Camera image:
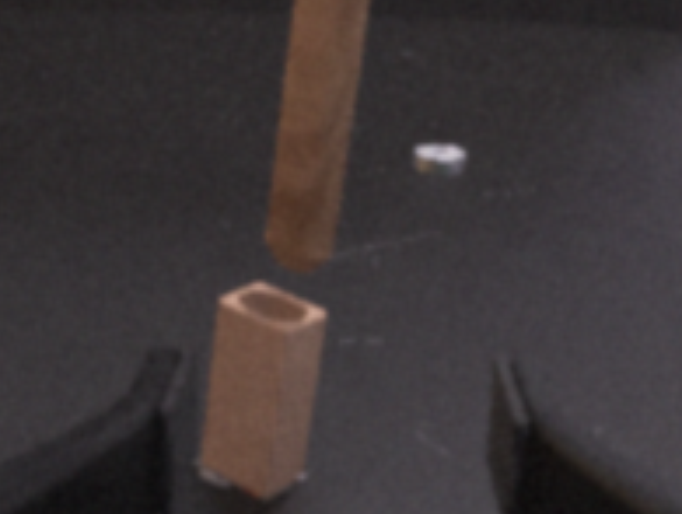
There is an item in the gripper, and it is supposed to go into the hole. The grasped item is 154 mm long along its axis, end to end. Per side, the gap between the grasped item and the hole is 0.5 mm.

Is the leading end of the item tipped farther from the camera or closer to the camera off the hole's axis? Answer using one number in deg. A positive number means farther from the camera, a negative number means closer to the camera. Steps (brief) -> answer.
If it were straight, the item would be seen about 67° from end-on
It's seen about 66° from end-on
Its tail end leans 67 - 66 = 1° closer to the camera, so its leading end points farther from the camera
=> 1
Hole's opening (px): [272, 305]
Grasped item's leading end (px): [296, 263]
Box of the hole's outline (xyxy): [237, 290, 308, 322]
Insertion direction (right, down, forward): [-0.14, 0.91, 0.39]
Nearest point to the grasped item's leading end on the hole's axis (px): [278, 265]
